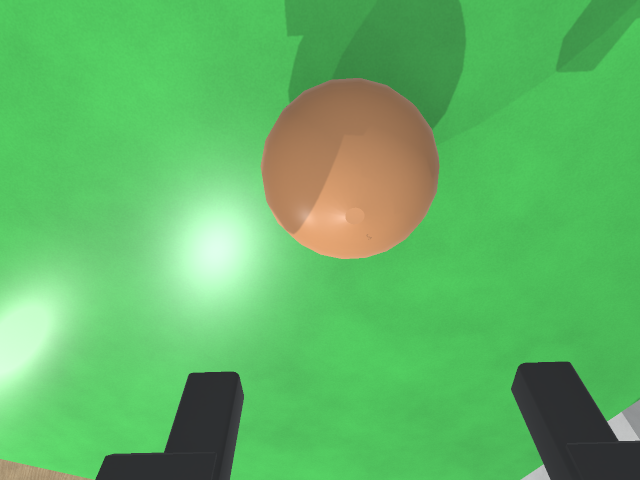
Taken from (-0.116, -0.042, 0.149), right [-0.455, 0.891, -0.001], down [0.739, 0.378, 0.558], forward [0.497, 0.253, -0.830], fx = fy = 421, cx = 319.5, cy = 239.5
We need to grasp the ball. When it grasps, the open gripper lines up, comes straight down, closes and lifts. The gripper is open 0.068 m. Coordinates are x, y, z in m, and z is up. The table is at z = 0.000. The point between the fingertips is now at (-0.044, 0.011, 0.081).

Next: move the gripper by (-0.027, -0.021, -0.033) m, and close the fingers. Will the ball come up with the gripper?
No.
